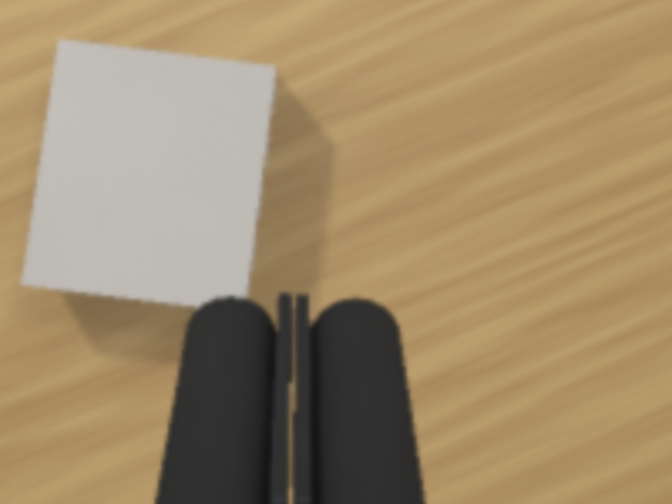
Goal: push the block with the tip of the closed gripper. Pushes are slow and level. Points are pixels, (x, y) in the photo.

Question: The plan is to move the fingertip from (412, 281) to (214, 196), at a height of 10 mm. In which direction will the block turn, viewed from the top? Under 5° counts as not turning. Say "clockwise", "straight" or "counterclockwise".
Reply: straight
